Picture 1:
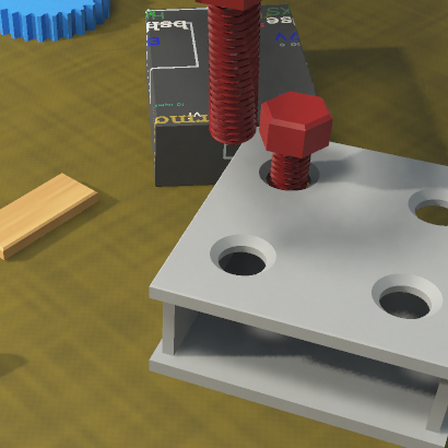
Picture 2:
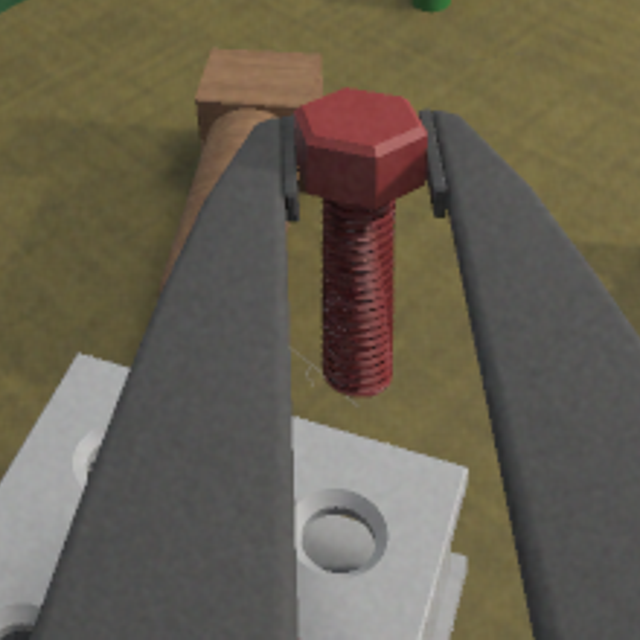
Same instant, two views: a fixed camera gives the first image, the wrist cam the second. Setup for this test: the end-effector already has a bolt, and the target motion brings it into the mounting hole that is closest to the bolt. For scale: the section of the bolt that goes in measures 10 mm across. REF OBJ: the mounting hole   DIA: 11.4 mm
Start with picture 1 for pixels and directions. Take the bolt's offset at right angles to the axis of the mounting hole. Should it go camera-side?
No.
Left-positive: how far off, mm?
4.3 mm
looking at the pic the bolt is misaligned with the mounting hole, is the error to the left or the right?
to the left
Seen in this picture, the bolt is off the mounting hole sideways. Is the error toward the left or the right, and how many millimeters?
Toward the left, 4.3 mm
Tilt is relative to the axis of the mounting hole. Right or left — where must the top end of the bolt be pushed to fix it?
It must be pushed to the right.
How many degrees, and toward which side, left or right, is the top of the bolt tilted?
3 degrees, left
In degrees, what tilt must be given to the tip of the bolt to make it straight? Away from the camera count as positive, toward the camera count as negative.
-9°
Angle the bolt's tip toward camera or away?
toward
